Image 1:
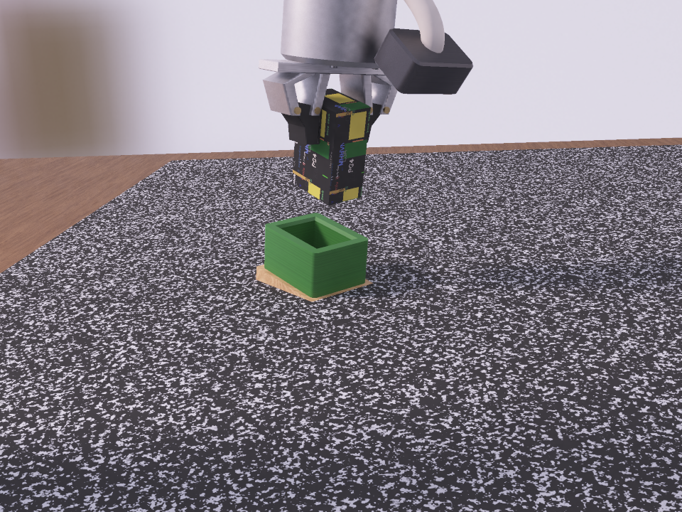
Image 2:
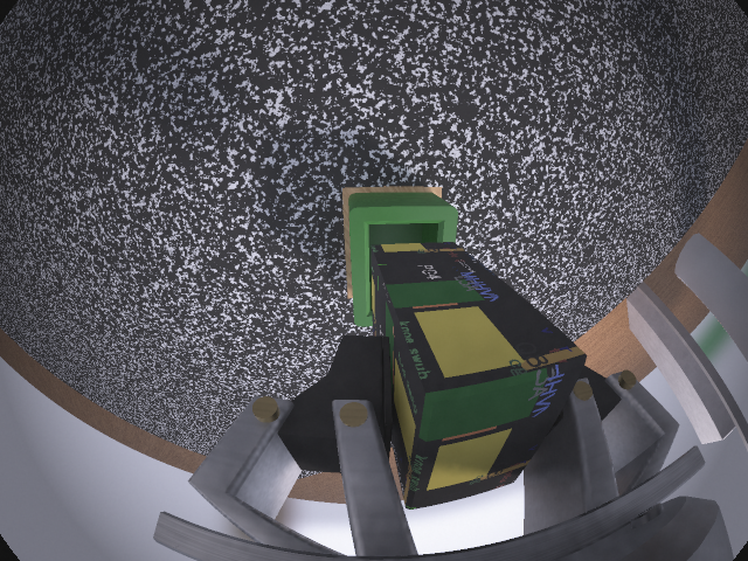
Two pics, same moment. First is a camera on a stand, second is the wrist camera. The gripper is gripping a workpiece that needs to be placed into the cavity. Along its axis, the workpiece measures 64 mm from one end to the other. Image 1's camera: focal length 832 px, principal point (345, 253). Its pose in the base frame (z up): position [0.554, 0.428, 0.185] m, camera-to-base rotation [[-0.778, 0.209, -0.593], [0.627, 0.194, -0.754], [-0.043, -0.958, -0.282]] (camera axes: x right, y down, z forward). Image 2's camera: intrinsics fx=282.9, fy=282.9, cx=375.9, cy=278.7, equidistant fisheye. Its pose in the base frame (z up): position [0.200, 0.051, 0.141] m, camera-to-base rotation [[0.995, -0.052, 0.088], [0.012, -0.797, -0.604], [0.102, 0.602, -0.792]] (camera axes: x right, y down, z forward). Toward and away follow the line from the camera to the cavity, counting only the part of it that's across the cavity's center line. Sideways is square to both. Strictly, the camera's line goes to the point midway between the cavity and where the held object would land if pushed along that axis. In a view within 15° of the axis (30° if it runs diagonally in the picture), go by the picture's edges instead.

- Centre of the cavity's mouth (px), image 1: (316, 231)
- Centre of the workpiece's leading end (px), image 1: (326, 190)
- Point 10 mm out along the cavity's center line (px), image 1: (316, 218)
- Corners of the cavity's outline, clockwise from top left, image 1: (279, 225), (314, 217), (353, 237), (317, 247)
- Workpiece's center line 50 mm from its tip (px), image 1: (332, 120)
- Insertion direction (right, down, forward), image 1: [-0.06, 0.92, 0.40]
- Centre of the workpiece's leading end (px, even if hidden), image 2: (410, 298)
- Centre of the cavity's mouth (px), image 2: (403, 271)
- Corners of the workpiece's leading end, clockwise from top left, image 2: (373, 246), (449, 243), (440, 339), (375, 346)
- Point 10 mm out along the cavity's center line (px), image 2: (407, 281)
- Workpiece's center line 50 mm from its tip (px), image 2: (463, 404)
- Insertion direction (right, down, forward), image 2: [-0.10, -0.47, 0.88]
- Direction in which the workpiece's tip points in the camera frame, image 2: [-0.12, -0.40, 0.91]
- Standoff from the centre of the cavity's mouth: 31 mm
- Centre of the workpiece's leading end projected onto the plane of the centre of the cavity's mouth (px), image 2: (396, 262)
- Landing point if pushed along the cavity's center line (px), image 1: (324, 233)
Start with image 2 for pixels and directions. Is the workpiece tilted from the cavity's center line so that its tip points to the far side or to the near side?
Far side
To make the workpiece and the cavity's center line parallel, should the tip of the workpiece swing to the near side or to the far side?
Near side
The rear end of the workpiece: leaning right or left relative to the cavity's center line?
Right
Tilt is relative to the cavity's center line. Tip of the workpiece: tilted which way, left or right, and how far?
3° to the left
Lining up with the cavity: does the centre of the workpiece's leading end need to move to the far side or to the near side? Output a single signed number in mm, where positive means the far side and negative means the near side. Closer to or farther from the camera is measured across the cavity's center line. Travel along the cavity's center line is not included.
6
